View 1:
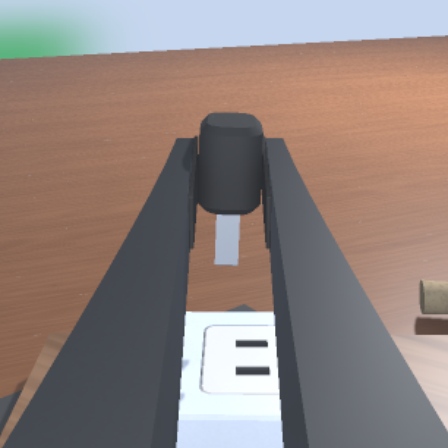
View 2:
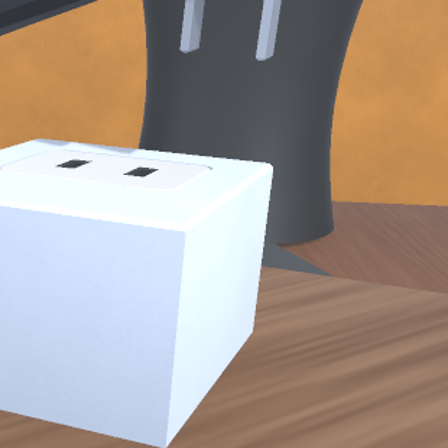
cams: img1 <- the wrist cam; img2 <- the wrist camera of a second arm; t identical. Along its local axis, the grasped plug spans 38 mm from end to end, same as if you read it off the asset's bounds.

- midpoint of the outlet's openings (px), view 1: (252, 356)
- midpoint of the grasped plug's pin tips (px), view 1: (226, 255)
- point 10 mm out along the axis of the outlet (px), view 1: (252, 320)
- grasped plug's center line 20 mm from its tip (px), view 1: (229, 185)
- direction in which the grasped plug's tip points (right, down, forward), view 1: [-0.04, 1.00, 0.07]
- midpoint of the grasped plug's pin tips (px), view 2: (226, 54)
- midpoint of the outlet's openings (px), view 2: (106, 167)
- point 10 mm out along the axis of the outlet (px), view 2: (110, 109)
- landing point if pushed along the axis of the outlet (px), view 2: (214, 172)
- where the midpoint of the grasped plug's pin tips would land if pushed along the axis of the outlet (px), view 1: (226, 322)
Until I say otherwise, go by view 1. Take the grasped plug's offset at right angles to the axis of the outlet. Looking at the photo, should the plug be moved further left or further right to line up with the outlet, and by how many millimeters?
Further right, 7.0 mm
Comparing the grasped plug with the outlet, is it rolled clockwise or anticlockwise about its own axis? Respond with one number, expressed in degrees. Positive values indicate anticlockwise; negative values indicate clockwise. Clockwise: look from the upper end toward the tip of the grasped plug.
0
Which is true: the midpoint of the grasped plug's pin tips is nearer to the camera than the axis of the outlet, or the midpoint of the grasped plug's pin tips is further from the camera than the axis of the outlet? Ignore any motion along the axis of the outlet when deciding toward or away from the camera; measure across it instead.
further
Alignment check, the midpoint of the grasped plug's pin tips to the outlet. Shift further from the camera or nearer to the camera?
nearer
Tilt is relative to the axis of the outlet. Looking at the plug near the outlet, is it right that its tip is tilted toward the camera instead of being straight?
Yes
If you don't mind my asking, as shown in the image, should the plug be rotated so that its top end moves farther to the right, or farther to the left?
Its top end should move 2° farther to the left.
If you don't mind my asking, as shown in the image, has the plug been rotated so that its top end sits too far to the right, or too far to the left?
Its top end sits 2° too far to the right.
